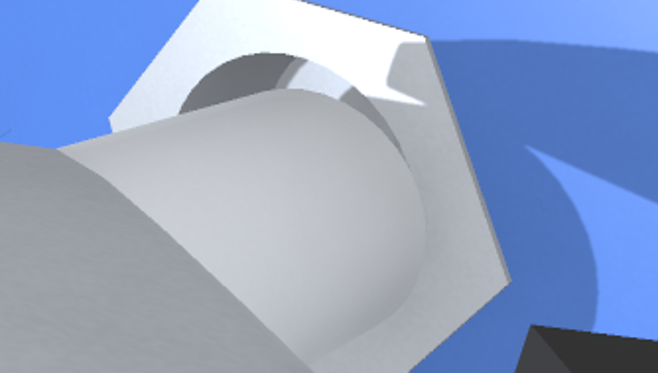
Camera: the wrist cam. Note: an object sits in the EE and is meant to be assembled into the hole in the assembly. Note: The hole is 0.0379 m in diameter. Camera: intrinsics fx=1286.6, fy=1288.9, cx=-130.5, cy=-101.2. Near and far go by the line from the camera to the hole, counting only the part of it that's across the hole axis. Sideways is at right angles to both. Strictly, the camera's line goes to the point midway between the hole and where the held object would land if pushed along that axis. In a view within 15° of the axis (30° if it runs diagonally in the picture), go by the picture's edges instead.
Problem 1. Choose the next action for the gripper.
Tilt the object's rear end 3.1° to the far side, pivoting on its leading end. Shift the object 3.4 mm toward the top of the picture and 3.3 mm to the far side. Then slide it straight in.

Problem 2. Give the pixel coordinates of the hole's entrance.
[283, 190]

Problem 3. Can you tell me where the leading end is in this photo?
[303, 211]

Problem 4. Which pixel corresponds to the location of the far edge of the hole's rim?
[182, 229]

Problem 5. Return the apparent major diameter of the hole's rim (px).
292

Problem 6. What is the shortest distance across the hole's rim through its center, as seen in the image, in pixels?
232

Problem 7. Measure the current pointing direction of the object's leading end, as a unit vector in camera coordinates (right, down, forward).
[0.72, -0.03, 0.70]

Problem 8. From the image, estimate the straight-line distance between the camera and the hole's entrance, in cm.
19.0 cm

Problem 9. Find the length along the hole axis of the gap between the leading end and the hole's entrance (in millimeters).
2.6

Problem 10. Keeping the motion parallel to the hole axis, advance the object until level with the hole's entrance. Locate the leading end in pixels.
[313, 207]

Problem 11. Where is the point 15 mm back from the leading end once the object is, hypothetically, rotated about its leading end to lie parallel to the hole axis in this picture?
[239, 235]

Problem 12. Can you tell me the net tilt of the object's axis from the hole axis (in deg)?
3.1
